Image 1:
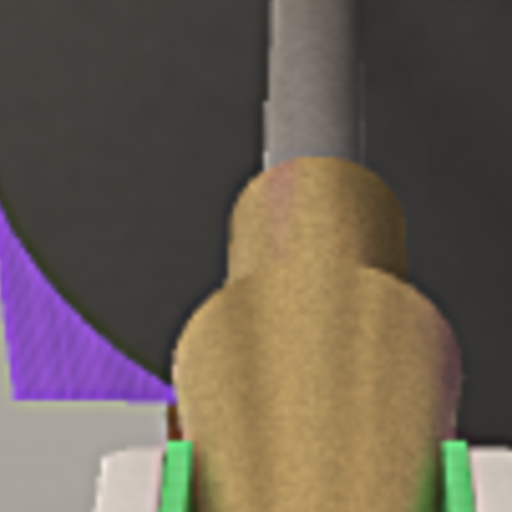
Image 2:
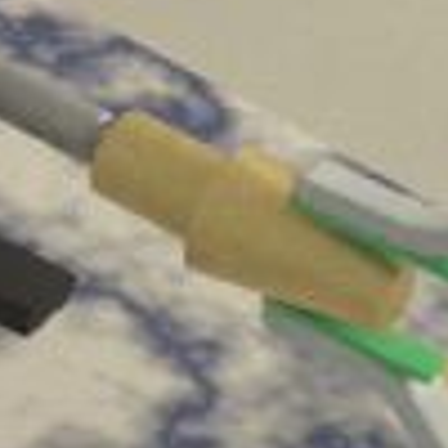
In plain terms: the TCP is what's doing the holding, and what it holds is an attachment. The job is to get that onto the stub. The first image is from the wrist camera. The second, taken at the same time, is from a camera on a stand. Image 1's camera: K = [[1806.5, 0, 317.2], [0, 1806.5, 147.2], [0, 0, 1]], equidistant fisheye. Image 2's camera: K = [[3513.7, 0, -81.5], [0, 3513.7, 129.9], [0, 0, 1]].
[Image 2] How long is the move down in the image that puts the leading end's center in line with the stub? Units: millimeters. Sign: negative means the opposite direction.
0
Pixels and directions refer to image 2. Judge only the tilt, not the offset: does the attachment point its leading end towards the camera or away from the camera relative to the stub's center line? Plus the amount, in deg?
0°
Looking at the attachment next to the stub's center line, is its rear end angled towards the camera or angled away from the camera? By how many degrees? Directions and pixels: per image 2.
0°
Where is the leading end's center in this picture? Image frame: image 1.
(317, 228)
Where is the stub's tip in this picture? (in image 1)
(314, 208)
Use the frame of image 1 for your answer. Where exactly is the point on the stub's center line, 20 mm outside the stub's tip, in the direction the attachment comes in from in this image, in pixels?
(314, 358)
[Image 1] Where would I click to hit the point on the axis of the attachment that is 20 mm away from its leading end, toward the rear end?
(317, 384)
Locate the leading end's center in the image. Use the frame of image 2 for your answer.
(115, 150)
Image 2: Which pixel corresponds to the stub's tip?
(100, 141)
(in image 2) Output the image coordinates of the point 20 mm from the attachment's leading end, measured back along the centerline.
(227, 210)
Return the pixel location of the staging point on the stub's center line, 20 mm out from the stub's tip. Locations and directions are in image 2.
(211, 200)
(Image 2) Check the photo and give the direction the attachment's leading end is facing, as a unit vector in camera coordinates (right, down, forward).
[-0.79, -0.43, 0.43]
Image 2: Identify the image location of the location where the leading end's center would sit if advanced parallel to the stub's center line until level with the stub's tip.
(100, 142)
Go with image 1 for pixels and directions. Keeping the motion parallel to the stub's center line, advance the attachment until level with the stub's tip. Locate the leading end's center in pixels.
(317, 209)
